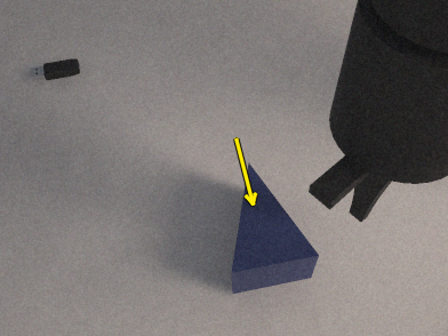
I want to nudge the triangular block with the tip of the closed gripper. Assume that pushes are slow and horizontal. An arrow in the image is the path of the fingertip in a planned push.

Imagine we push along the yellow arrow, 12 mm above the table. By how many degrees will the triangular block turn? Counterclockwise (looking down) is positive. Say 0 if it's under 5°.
0
